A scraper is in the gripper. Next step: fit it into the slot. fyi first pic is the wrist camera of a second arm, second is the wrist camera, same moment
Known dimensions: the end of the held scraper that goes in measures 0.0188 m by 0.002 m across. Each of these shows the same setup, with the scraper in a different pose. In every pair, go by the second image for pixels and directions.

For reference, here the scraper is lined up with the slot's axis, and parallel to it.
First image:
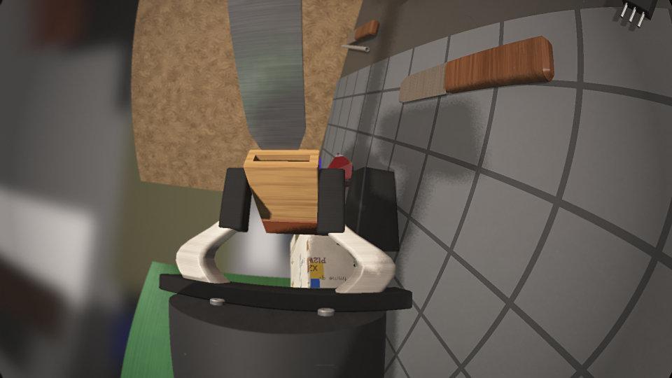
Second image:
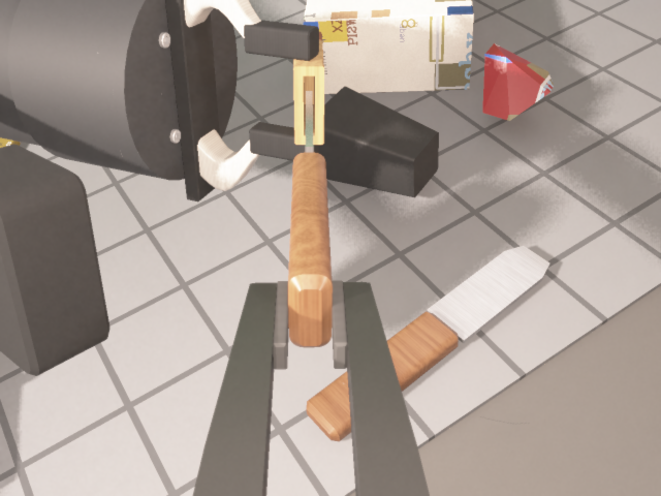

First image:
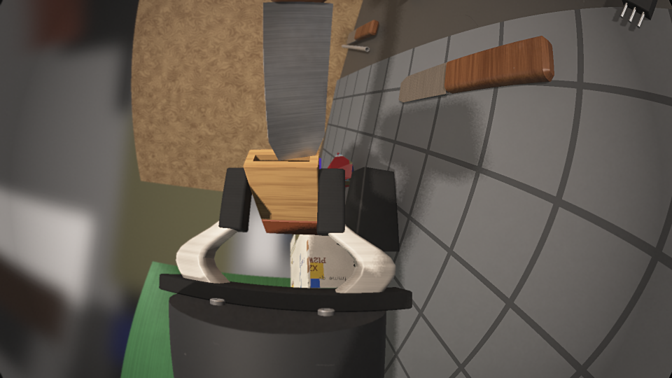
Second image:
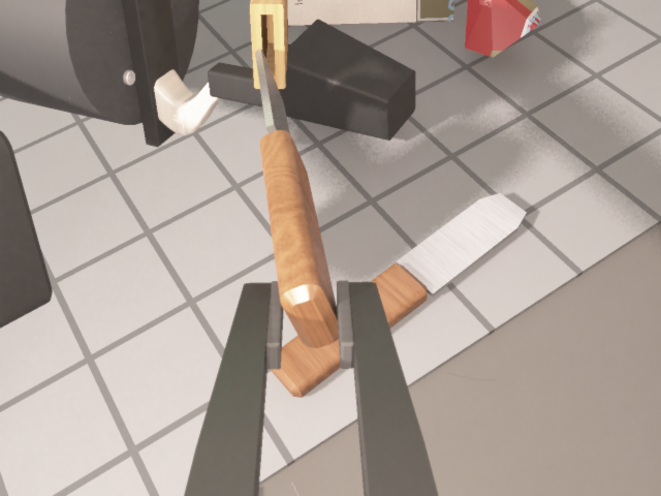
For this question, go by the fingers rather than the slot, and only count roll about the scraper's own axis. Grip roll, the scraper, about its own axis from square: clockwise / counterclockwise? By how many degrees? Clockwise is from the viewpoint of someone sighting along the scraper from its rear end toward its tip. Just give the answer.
counterclockwise, 19°
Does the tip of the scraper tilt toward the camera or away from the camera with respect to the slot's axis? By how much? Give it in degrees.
toward, 1°
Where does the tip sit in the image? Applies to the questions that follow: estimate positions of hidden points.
(267, 67)
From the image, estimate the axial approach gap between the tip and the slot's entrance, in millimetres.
1 mm
